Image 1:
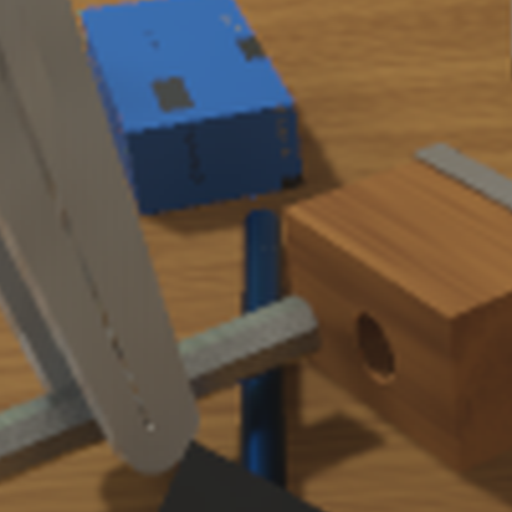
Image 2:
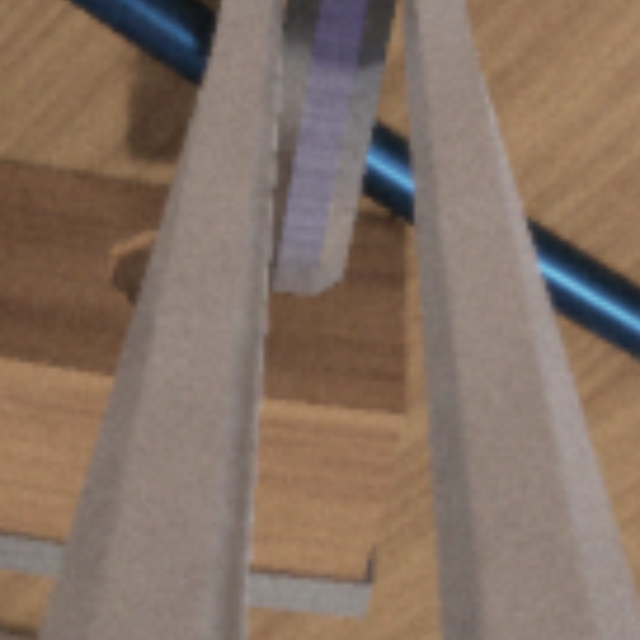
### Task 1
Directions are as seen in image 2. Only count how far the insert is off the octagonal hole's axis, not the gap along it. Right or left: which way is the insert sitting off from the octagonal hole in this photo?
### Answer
right
